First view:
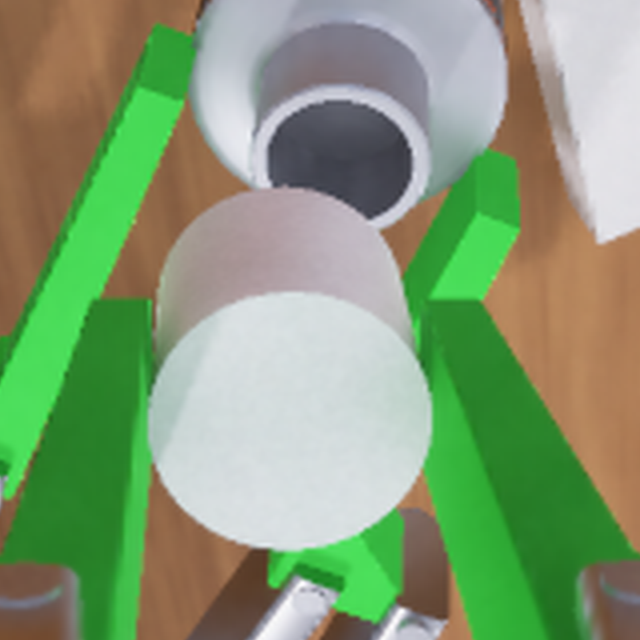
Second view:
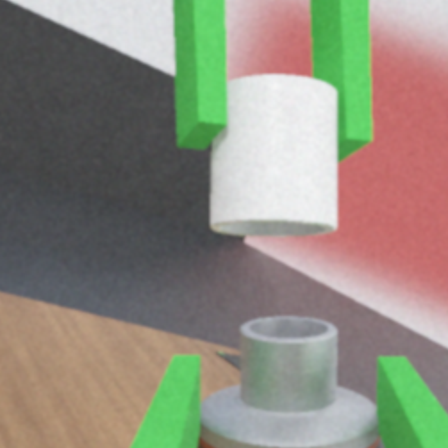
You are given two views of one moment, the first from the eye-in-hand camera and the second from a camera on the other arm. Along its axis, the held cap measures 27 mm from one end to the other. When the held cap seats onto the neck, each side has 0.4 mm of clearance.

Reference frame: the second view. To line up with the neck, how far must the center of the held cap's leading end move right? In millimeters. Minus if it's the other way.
3
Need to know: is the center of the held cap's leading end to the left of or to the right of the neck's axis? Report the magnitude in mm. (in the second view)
left, 3 mm
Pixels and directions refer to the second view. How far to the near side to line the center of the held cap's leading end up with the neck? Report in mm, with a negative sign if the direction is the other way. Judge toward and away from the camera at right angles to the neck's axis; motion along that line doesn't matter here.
-5
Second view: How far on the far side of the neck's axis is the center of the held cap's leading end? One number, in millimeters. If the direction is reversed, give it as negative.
-5
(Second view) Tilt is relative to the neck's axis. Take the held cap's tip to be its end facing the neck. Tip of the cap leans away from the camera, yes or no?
No
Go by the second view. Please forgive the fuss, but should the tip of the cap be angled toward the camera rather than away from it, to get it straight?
No
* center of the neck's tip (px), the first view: (339, 163)
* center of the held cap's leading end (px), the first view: (279, 300)
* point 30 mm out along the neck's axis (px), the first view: (325, 332)
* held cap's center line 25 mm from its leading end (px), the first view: (289, 413)
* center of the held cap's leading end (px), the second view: (273, 229)
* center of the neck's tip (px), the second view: (288, 327)
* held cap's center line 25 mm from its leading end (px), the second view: (274, 104)
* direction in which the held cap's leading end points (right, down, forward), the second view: [-0.02, 0.99, -0.12]
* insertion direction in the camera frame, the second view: [0.00, 0.99, 0.14]
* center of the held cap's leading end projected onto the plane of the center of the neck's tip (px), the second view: (272, 334)
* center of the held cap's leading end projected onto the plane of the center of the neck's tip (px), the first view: (293, 187)
